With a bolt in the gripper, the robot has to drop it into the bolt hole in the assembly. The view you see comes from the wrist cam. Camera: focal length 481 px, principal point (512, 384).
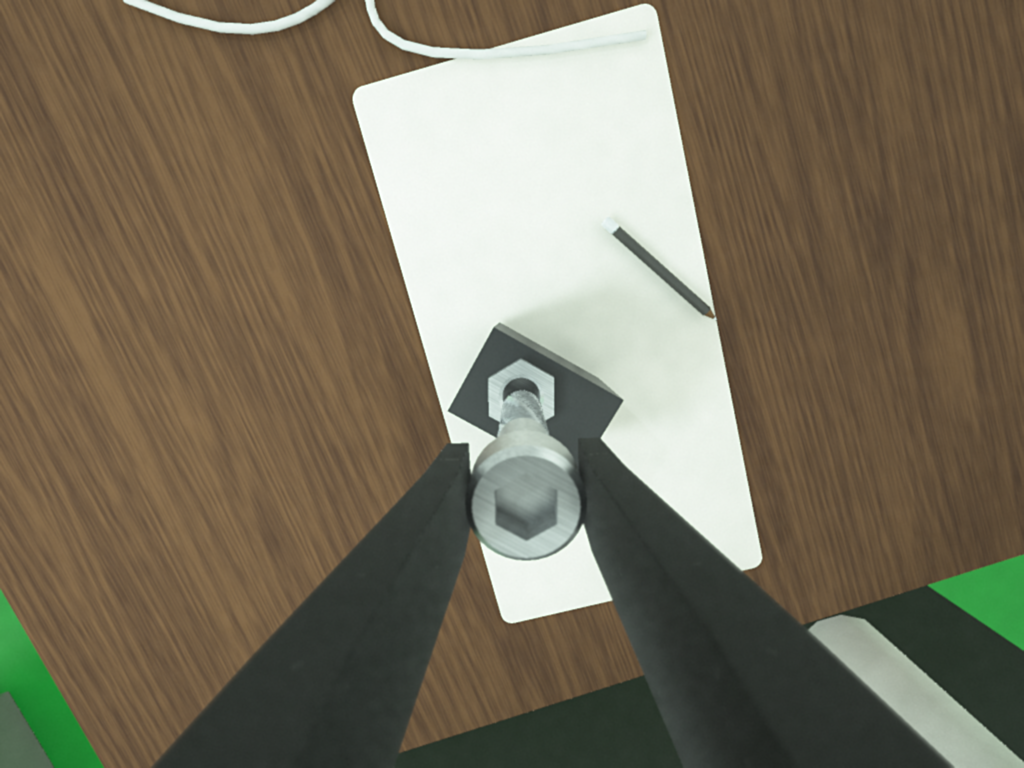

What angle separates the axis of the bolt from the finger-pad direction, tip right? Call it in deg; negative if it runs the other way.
0

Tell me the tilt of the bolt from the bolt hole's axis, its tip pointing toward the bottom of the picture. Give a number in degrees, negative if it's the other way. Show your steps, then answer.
Tip at (521, 409)
50 mm back along its center line: (523, 436)
If it were straight, that would be at (523, 436)
The difference has a component of 0.0 px toward the bottom of the picture
At about 2.52 px/mm, that's 0.0 / 2.52 = 0.0 mm
Its rear end leans asin(0.0 / 50) = 0° that way
So: 0
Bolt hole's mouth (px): (521, 397)
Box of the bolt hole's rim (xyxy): [502, 378, 540, 415]
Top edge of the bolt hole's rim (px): (521, 378)
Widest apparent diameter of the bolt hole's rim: 38 px
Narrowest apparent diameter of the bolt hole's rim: 37 px
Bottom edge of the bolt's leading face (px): (521, 427)
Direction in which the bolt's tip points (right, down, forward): [0.01, -0.16, 0.99]
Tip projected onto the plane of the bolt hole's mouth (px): (521, 397)
